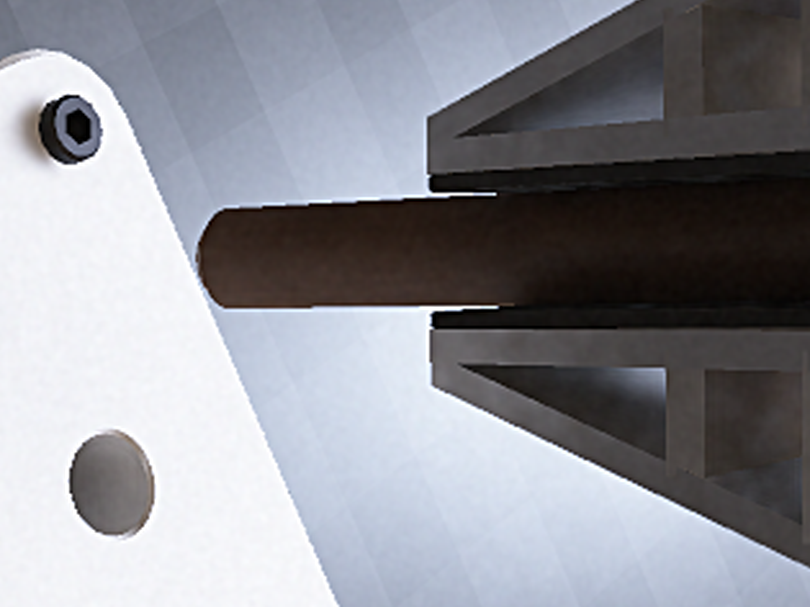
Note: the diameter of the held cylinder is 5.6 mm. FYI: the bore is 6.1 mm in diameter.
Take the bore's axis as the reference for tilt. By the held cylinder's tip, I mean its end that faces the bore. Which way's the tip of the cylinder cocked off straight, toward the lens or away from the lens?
Toward

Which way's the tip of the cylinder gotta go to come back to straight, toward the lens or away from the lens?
Away

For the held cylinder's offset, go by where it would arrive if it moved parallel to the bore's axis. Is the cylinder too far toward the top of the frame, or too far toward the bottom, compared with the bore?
Too far toward the top

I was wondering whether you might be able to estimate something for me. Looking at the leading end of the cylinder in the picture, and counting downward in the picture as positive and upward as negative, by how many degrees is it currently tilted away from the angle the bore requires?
-10°

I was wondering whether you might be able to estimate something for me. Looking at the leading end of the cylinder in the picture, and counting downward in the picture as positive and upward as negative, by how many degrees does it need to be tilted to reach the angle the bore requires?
+10°

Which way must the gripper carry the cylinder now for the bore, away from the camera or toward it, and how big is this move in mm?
Toward the camera, 2.9 mm.
